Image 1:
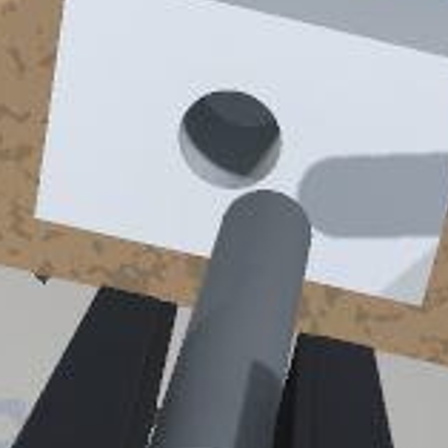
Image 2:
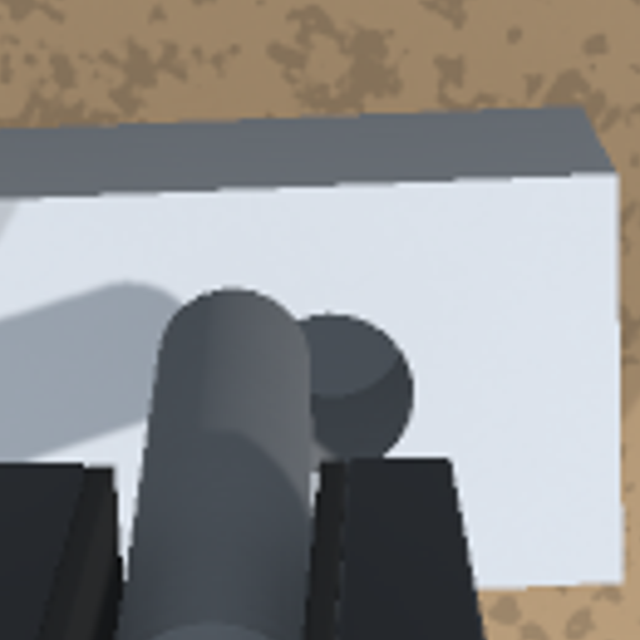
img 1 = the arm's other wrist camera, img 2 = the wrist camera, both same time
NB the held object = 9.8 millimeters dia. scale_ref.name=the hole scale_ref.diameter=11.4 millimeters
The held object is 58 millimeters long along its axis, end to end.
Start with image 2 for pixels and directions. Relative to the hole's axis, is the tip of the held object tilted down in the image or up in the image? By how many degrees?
Up, 2.0°

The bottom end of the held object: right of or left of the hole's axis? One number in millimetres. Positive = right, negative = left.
-6

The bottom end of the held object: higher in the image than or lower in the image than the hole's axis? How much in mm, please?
Higher, 5 mm

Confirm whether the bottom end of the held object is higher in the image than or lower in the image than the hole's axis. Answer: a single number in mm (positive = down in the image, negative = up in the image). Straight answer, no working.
-5

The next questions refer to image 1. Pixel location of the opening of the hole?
[230, 140]

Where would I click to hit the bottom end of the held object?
[267, 229]

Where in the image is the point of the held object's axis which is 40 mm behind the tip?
[222, 403]

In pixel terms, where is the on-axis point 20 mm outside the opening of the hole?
[208, 212]

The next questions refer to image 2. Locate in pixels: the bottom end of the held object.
[234, 357]

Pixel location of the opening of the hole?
[331, 394]

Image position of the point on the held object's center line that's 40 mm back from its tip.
[220, 586]

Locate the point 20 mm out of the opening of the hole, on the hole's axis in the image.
[331, 482]

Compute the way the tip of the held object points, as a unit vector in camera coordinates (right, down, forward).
[-0.07, -0.39, 0.92]

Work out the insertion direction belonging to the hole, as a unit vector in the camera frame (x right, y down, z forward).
[-0.05, -0.36, 0.93]

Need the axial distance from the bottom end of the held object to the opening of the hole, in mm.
9 mm

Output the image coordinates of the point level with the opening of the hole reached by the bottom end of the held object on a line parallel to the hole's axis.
[238, 323]

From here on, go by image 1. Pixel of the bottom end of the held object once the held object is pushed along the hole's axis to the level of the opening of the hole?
[274, 197]

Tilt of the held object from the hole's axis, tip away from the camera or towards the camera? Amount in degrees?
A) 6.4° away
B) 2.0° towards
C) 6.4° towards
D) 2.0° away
D

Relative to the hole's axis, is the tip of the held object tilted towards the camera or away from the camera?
Away
